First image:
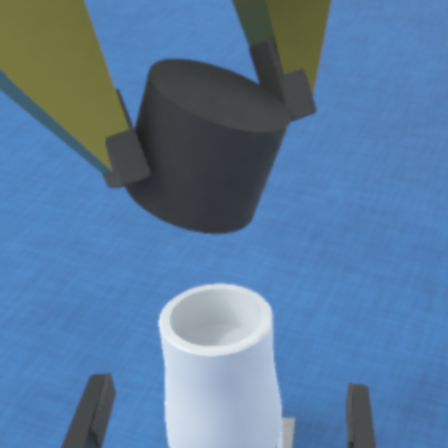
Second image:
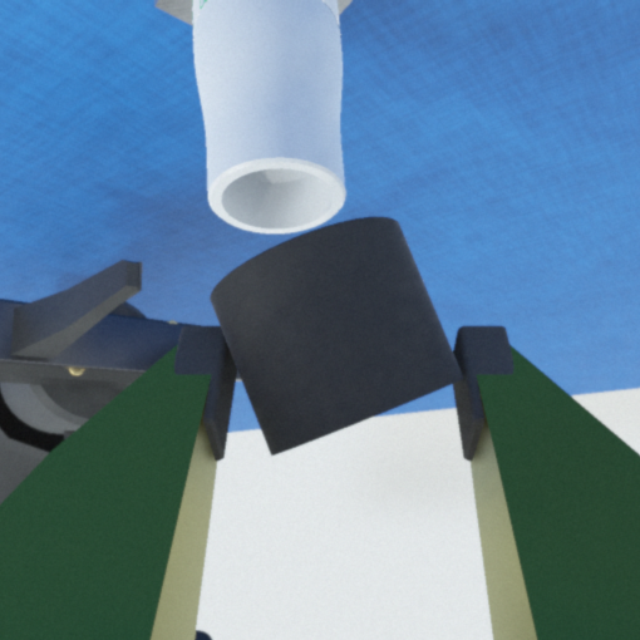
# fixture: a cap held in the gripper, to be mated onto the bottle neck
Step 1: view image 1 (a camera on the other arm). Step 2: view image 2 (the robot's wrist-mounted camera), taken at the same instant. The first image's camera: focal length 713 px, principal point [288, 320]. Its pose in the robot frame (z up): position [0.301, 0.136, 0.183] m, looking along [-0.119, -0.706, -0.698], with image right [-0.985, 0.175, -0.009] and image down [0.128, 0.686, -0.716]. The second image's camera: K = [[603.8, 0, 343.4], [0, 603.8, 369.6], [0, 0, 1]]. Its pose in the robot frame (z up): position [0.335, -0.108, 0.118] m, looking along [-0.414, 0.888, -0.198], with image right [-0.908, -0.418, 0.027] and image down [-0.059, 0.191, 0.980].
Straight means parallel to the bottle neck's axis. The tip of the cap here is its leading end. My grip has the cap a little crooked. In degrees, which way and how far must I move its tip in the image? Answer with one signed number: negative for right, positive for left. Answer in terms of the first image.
-20°
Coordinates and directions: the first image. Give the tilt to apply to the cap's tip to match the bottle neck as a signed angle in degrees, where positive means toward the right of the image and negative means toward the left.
+20°
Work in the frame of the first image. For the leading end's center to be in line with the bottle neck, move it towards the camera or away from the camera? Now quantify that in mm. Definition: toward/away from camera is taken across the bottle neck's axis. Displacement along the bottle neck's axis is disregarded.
towards, 19.8 mm
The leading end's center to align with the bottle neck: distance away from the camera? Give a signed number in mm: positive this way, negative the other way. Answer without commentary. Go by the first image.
-19.8
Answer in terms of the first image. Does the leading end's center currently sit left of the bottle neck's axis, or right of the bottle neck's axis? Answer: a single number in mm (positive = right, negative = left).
-3.8
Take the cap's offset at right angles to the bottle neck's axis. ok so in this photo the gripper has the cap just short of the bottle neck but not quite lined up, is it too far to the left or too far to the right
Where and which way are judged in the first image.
too far to the left
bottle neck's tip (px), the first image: [216, 316]
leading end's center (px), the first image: [189, 194]
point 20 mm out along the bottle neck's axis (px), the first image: [210, 250]
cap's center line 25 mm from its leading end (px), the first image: [218, 104]
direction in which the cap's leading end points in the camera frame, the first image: [-0.35, 0.74, 0.58]
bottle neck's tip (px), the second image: [278, 201]
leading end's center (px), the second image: [305, 264]
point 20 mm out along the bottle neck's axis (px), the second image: [283, 289]
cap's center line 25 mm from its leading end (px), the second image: [361, 401]
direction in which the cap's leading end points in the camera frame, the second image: [-0.37, -0.93, 0.07]
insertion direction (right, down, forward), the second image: [-0.08, -0.96, 0.26]
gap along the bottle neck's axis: 24.3 mm
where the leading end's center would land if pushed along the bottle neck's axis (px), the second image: [296, 141]
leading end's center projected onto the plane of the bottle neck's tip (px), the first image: [197, 272]
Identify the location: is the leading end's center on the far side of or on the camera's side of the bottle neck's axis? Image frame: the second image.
camera's side
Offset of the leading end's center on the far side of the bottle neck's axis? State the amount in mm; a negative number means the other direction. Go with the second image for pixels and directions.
-19.7
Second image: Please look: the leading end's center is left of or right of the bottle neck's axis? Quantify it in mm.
right, 4.4 mm
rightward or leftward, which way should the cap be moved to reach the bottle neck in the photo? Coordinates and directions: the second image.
leftward
